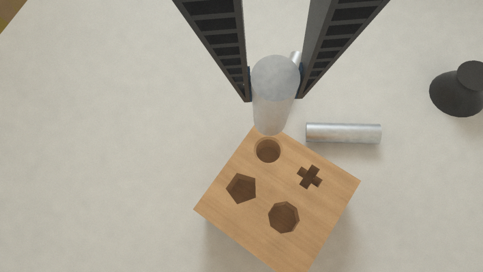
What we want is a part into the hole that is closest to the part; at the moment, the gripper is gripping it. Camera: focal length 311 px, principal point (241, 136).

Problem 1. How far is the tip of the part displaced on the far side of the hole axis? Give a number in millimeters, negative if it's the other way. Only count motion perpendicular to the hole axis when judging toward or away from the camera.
-1.4
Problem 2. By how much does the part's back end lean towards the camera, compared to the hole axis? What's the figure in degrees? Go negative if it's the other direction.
7.6
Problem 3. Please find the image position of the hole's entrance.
(268, 150)
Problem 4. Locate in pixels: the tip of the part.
(269, 120)
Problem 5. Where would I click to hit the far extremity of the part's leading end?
(270, 104)
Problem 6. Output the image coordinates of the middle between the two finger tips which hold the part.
(272, 96)
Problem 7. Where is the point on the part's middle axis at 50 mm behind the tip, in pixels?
(273, 94)
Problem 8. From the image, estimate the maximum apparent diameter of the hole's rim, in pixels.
25 px
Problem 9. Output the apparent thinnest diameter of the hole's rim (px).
24 px
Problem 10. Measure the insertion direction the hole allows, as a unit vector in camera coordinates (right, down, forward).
[0.06, 0.33, 0.94]
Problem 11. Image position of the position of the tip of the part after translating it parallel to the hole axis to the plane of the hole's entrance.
(267, 151)
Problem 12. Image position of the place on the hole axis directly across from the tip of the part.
(270, 118)
